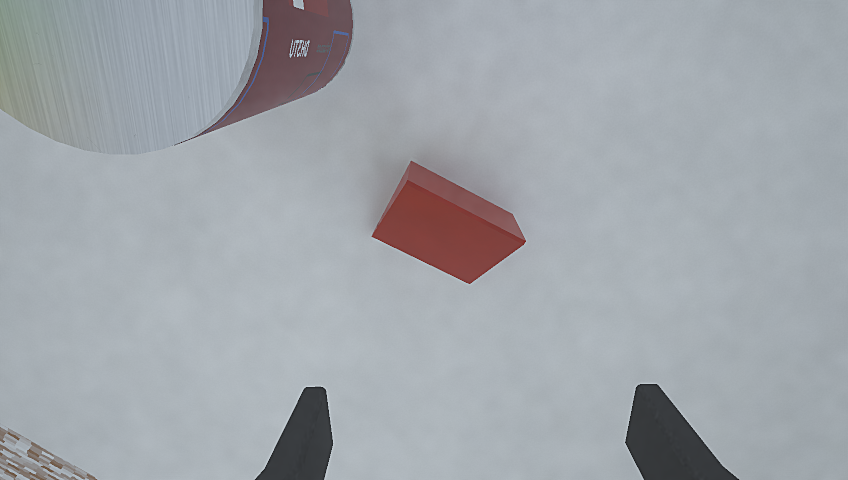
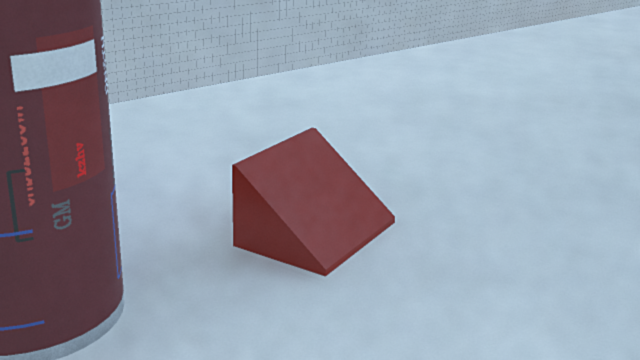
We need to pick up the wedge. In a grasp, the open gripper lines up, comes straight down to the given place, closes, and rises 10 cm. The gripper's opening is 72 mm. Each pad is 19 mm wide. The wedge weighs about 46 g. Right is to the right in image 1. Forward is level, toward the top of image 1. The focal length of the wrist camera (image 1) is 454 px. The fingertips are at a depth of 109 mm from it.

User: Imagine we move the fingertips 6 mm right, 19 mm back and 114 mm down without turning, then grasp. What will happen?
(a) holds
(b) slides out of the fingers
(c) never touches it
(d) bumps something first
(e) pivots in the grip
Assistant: b

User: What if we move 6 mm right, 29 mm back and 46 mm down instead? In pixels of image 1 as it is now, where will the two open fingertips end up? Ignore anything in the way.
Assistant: [379, 384] and [580, 383]

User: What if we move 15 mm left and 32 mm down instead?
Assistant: [303, 339] and [539, 336]

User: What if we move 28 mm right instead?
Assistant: [446, 420] and [749, 418]

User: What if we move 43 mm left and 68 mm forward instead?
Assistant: [66, 130] and [456, 121]

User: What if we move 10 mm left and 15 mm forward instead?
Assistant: [279, 367] and [595, 364]

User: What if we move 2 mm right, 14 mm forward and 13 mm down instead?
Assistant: [342, 339] and [625, 335]

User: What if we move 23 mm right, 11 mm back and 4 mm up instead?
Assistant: [426, 464] and [726, 462]
